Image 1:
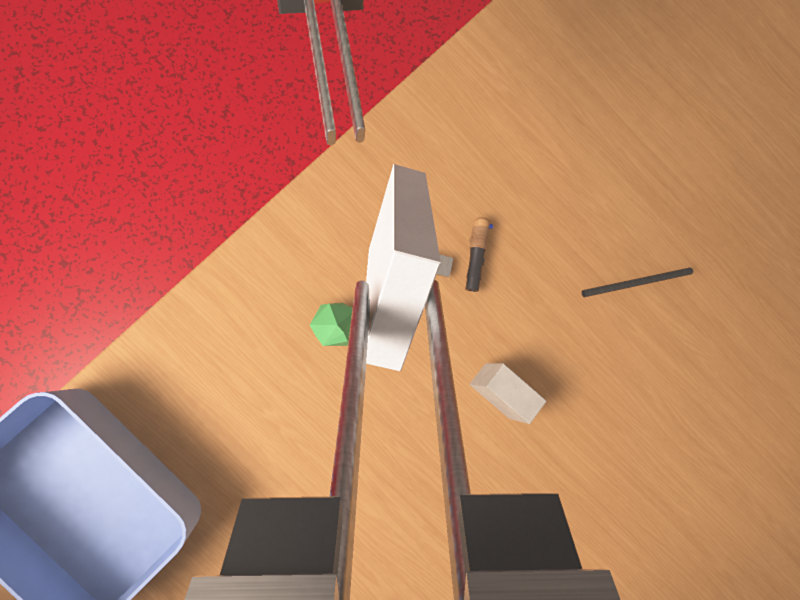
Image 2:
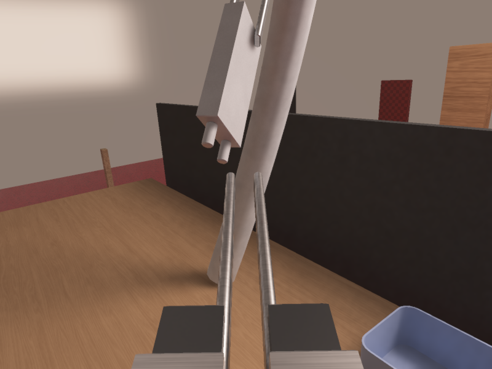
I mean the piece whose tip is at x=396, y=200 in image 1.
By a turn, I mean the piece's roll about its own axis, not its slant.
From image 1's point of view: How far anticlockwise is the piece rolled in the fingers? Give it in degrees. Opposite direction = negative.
-17

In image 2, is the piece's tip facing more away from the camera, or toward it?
Toward

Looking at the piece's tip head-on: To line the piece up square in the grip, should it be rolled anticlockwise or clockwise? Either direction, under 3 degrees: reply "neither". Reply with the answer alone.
Clockwise

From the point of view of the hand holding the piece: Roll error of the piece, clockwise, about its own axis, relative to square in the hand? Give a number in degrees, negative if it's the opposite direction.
+17

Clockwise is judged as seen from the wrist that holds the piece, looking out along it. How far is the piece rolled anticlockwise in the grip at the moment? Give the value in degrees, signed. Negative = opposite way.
-17
